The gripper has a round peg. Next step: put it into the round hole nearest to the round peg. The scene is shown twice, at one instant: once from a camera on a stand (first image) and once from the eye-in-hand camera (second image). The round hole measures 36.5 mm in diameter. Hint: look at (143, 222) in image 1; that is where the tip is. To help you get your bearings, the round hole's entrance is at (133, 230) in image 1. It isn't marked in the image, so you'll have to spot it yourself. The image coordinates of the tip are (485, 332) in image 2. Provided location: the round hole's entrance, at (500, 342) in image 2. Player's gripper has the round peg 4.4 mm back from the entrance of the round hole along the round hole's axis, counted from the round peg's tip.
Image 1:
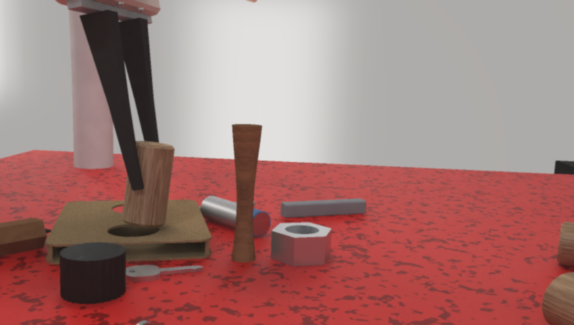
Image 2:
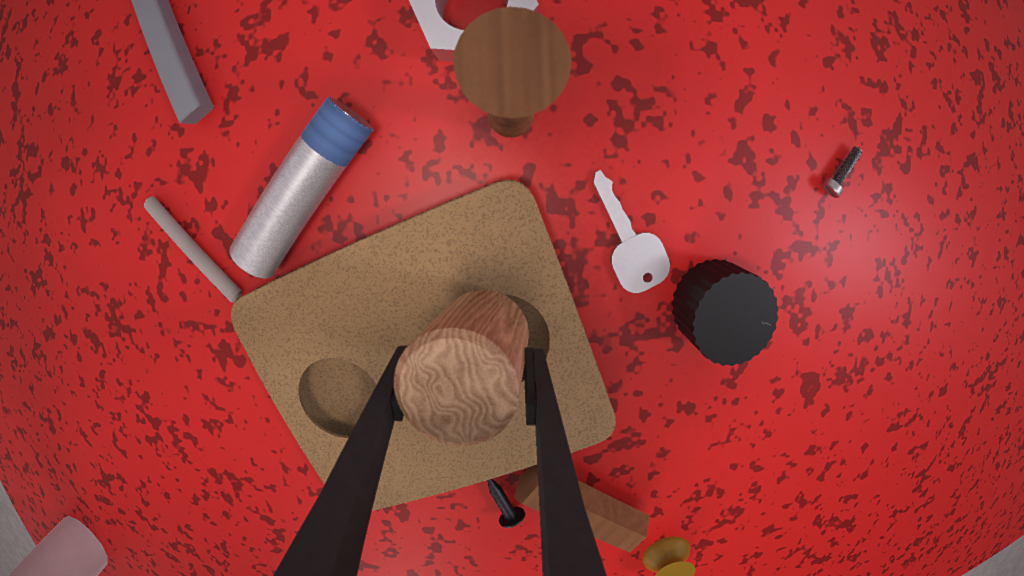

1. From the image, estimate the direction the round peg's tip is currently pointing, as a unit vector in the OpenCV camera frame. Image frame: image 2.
[0.08, -0.16, 0.98]
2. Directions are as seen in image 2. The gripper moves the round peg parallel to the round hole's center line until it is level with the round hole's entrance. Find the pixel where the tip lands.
(485, 327)
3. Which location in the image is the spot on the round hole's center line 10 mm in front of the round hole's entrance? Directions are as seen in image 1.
(133, 216)
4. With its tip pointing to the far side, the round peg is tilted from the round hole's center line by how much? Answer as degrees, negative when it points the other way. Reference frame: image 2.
5
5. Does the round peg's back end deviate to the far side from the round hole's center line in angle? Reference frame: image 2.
no
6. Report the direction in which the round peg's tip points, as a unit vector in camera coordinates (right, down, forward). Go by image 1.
[-0.14, 0.99, 0.08]
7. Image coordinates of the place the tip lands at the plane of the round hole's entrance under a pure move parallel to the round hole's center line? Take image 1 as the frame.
(143, 228)
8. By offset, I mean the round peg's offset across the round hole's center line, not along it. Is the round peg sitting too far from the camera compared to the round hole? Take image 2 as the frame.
No
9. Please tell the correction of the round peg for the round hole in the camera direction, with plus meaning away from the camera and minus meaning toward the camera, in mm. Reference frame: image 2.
+5 mm
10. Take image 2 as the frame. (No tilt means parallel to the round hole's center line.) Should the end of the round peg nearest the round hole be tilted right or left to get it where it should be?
left
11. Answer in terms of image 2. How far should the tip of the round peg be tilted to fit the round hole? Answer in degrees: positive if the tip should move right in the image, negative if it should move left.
-5°
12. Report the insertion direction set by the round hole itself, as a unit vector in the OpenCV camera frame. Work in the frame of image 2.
[0.00, -0.25, 0.97]
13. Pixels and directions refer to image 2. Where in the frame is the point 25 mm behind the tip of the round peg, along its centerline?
(474, 352)
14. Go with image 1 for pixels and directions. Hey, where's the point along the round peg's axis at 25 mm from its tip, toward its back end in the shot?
(147, 189)
